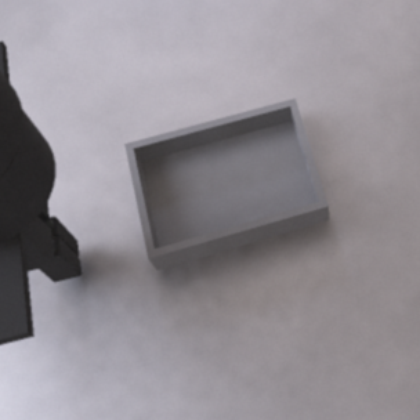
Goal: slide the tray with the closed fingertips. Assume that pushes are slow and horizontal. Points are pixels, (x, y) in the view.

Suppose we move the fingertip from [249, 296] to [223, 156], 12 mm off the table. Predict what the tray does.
It slides along with almost no turn.
